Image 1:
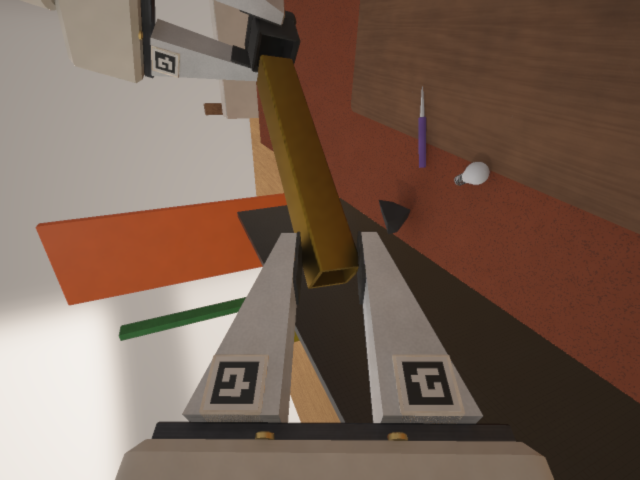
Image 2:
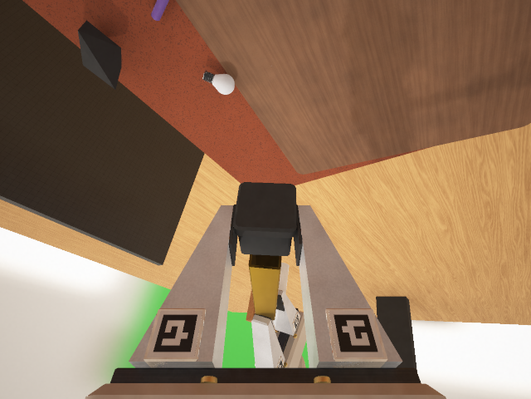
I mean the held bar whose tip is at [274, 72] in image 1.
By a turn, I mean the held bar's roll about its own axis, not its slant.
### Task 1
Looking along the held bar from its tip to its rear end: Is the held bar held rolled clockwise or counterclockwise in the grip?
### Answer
Counterclockwise
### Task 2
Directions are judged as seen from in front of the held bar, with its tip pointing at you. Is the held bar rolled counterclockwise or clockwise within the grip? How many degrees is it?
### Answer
Counterclockwise, 19 deg
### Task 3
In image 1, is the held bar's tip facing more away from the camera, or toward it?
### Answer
Away
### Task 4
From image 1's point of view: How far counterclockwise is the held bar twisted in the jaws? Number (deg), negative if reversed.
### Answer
-19
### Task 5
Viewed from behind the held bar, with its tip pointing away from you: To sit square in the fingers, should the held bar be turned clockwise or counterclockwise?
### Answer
Counterclockwise
